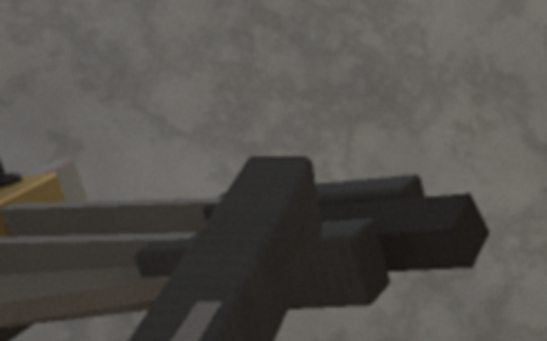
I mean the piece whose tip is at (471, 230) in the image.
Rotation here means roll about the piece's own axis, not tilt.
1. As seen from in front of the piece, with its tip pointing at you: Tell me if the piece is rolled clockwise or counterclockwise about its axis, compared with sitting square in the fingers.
Counterclockwise
